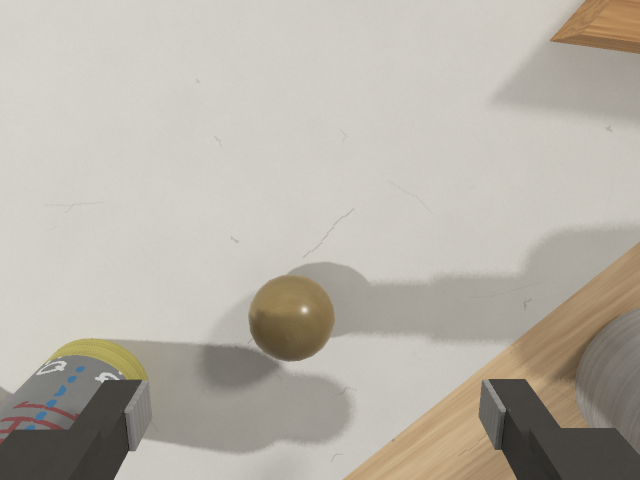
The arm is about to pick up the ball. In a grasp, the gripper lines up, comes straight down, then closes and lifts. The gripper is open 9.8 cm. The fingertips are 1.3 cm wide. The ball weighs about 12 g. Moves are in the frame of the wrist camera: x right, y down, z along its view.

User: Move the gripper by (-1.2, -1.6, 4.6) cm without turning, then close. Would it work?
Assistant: Yes.
